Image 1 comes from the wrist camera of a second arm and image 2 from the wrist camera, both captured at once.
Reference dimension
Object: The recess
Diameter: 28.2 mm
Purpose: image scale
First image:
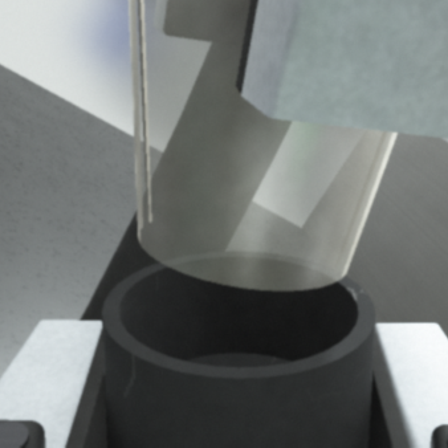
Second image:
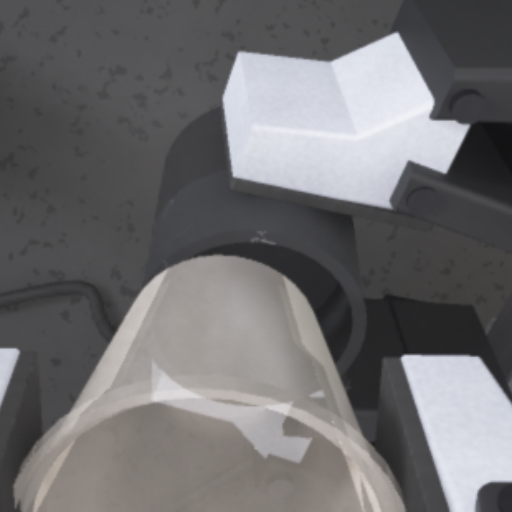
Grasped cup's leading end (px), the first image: (243, 246)
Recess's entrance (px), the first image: (238, 303)
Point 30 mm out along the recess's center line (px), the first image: (240, 51)
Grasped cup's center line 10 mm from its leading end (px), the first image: (255, 168)
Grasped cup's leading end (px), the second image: (222, 340)
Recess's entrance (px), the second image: (251, 323)
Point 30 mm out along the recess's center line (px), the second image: (248, 505)
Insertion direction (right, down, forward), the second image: [0.05, -0.49, 0.87]
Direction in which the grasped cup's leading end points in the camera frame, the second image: [0.05, -0.35, 0.93]
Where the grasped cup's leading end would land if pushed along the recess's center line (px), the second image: (223, 313)
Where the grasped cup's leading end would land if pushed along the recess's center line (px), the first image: (243, 287)
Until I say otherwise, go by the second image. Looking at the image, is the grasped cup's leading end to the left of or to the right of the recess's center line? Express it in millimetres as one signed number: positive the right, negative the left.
-3.9
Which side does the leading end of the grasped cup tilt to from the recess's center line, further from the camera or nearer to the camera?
Further
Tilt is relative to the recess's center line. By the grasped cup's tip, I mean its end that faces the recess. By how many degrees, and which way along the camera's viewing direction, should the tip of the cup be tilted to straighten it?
8° toward the camera
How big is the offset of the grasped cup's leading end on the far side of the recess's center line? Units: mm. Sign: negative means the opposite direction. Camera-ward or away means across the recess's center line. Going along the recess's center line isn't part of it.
-1.7
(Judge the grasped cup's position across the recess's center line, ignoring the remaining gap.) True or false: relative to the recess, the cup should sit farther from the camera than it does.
True
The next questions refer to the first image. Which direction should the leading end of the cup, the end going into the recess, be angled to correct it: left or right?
right
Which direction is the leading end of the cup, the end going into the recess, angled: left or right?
left
